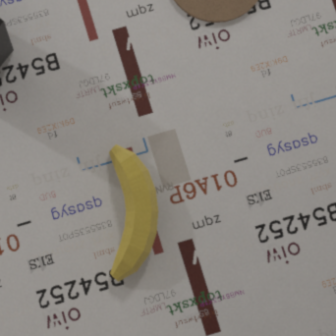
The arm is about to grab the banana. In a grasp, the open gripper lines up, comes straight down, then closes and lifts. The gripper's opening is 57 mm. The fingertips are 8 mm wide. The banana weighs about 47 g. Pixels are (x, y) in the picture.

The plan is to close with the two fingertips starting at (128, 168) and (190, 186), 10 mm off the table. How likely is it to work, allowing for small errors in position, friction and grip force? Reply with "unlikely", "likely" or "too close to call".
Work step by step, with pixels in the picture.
Way in: a finger hits the banana at (128, 169).
Answer: unlikely
